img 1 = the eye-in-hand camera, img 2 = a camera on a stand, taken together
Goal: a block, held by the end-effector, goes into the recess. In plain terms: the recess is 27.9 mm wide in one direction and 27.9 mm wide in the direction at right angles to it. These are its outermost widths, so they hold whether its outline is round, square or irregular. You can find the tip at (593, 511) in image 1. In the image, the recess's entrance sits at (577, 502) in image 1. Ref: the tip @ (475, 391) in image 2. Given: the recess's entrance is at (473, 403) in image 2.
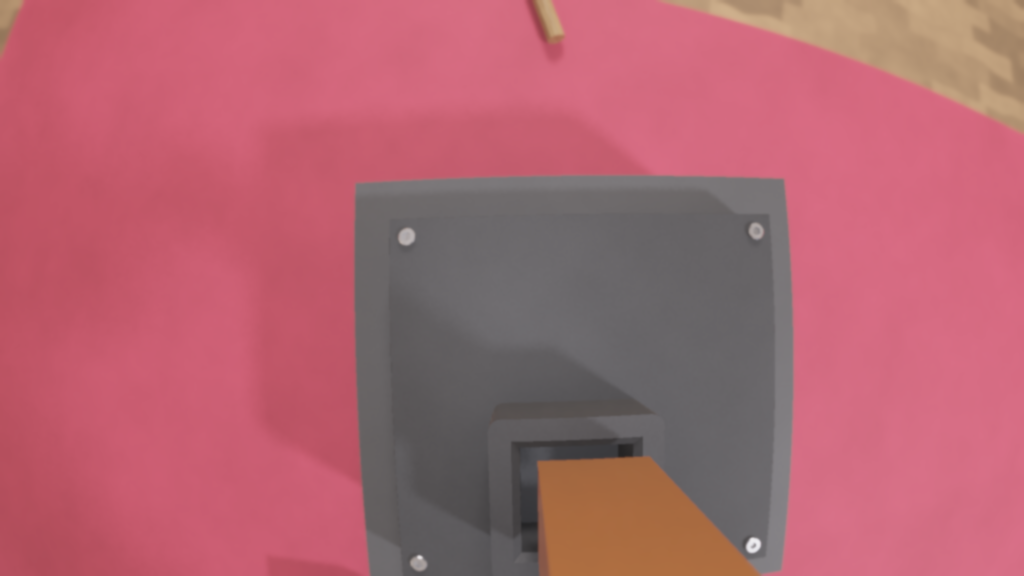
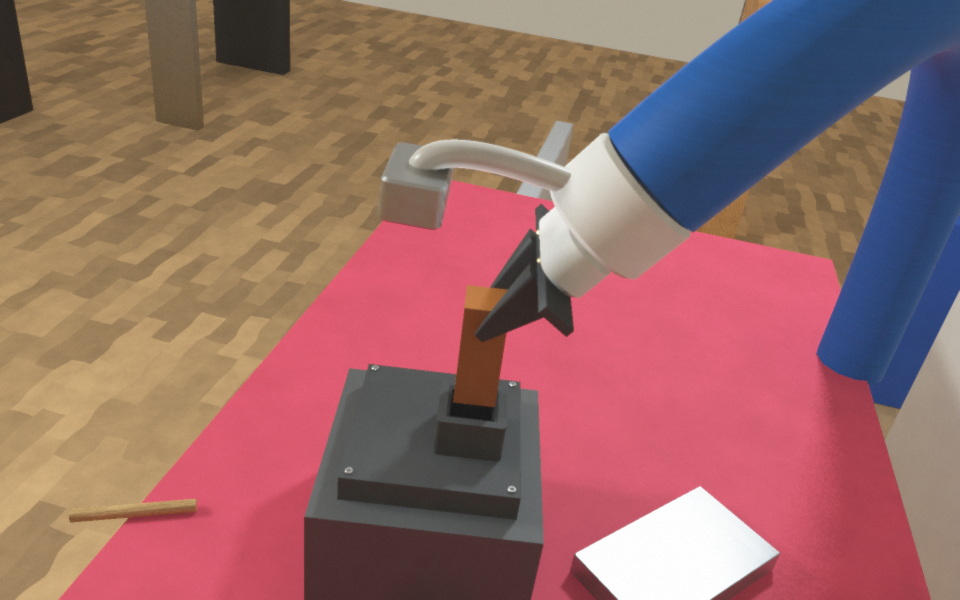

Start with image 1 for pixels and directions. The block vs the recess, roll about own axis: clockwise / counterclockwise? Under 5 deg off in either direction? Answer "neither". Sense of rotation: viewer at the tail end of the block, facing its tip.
neither
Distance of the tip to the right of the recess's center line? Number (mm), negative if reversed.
3
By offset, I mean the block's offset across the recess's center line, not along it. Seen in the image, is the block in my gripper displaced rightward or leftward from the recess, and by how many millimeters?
Rightward, 3 mm
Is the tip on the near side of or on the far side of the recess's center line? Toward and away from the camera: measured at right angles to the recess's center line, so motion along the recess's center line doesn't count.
Far side
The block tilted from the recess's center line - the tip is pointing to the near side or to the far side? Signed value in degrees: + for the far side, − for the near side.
0.4
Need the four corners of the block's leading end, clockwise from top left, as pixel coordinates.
(537, 460), (649, 456), (646, 557), (538, 563)
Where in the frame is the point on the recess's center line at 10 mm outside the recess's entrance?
(582, 516)
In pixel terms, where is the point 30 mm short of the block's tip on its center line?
(613, 563)
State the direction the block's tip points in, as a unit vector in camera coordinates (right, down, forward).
[0.02, 0.06, 1.00]
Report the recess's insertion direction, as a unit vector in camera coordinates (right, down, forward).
[0.01, 0.05, 1.00]
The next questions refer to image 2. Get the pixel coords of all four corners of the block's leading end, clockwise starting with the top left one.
(455, 376), (496, 381), (495, 407), (453, 402)
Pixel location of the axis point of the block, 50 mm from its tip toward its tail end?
(484, 325)
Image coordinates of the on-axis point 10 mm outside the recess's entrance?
(475, 390)
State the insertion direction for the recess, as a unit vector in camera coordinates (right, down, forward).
[-0.12, 0.85, 0.52]
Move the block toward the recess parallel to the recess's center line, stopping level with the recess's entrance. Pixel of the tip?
(473, 399)
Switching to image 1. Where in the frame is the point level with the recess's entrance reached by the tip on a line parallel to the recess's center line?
(590, 502)
